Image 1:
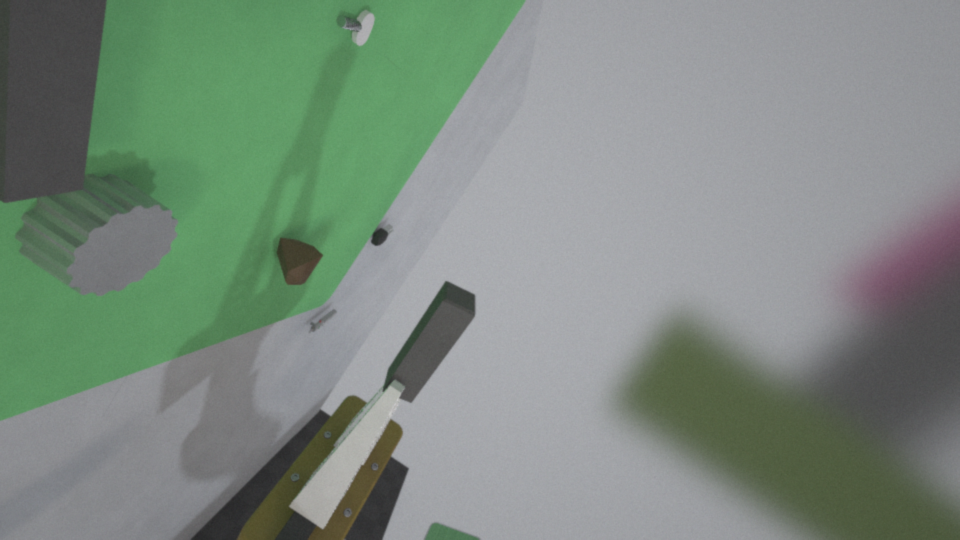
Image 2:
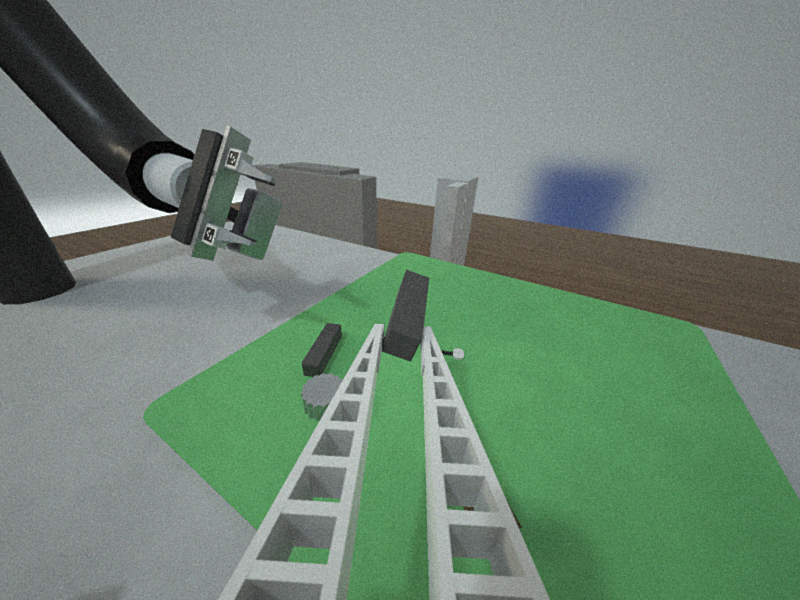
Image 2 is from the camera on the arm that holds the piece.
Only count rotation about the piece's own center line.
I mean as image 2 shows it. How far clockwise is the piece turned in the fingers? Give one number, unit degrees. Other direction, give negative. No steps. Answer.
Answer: 15.9
